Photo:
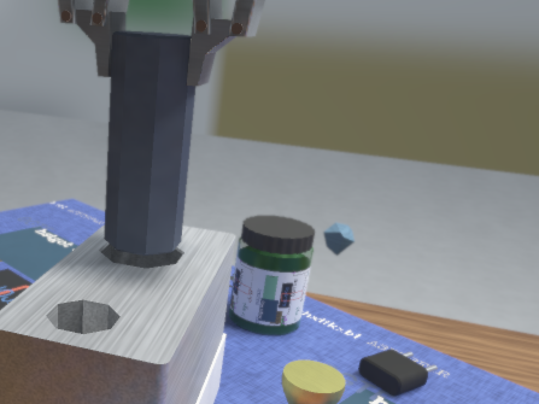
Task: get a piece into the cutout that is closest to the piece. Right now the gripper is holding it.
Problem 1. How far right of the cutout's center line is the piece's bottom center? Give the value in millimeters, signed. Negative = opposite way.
0
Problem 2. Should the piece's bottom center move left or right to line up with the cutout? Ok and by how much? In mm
0 mm
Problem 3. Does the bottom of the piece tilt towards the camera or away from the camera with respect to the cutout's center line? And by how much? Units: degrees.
0°
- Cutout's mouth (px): (141, 251)
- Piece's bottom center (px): (142, 242)
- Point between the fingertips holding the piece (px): (153, 79)
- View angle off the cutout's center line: 69°
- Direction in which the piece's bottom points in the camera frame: [-0.06, 0.92, 0.39]
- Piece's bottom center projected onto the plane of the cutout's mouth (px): (142, 250)
